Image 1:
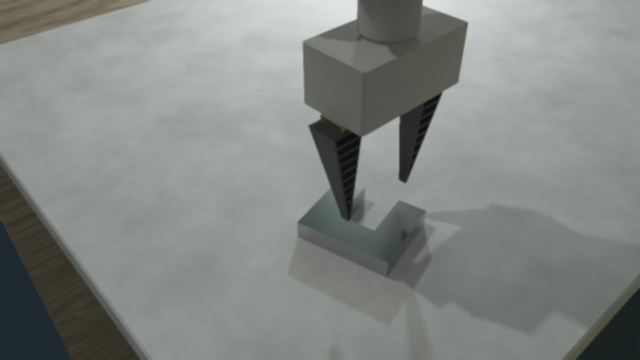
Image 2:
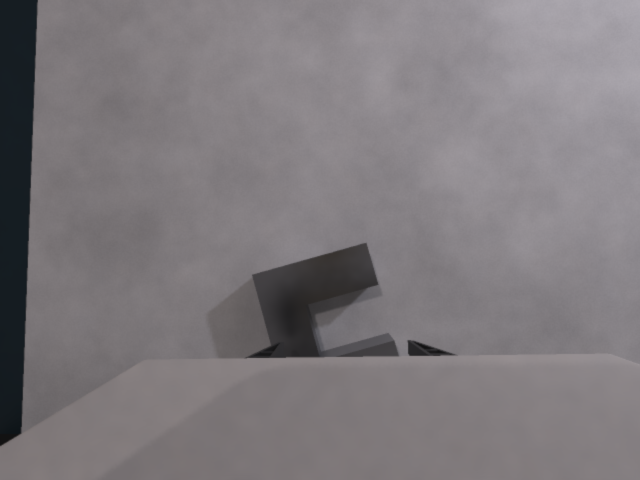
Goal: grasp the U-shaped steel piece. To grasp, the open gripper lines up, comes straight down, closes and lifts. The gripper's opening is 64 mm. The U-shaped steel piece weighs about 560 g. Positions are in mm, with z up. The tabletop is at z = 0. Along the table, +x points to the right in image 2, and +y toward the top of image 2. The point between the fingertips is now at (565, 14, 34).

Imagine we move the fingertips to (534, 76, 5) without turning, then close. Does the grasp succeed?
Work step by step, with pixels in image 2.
Open fingertips: (239, 232) and (343, 230)
Their height above the table: 5 mm
Way in: clear.
Between the pads: nothing. They close 8 mm to the side of it.
Answer: No

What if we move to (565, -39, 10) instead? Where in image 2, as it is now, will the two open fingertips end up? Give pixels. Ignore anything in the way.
(288, 427) and (398, 426)

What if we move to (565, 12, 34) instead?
(283, 352) and (407, 351)

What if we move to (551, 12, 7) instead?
(266, 338) and (373, 336)
